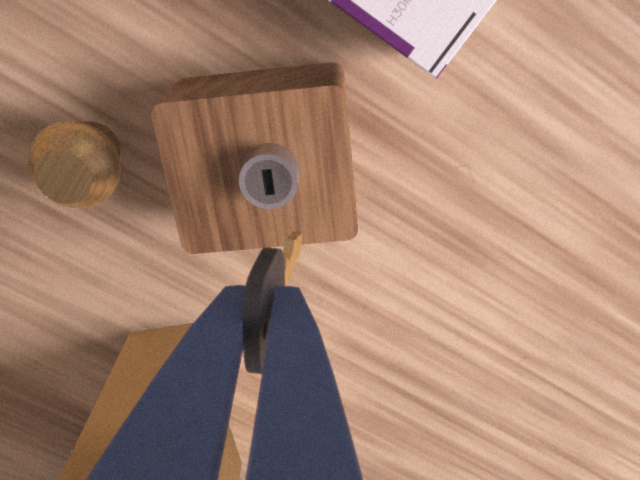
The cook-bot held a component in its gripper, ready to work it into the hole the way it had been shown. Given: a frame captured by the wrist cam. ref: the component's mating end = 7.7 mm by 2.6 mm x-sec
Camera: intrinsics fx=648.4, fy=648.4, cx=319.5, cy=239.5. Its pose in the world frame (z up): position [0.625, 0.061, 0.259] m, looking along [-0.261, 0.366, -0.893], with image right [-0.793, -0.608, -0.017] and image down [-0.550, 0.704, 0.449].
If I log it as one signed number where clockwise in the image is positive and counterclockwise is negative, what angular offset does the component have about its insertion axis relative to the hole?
7°
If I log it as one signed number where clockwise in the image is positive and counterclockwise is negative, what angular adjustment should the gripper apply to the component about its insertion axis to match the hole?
-7°
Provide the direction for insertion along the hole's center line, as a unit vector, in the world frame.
[0.00, 0.00, -1.00]
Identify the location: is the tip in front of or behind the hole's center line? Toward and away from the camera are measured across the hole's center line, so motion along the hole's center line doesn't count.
Behind
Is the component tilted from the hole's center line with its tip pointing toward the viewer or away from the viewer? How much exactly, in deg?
3° toward
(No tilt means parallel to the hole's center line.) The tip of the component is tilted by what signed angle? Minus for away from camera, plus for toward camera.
+3°
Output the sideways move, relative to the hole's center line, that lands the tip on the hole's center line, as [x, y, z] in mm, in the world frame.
[12.3, -1.2, 0.0]
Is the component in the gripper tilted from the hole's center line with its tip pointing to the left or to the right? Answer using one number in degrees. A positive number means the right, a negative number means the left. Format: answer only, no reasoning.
8
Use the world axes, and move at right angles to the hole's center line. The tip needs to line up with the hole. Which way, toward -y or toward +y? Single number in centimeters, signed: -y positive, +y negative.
0.1
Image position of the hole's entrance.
(268,182)
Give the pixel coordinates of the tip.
(297,235)
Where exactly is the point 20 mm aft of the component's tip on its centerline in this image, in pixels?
(281,272)
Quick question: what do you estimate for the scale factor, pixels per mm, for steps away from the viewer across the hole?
3.2
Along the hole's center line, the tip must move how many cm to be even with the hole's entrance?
1.7 cm
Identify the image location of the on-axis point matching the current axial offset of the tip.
(262,206)
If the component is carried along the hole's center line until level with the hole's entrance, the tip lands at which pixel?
(300,209)
